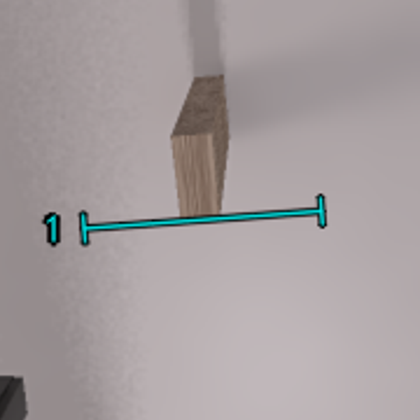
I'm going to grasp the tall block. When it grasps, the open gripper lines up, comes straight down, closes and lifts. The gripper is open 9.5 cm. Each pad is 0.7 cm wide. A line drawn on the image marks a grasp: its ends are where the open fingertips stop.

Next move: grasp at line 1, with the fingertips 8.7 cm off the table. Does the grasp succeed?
No.
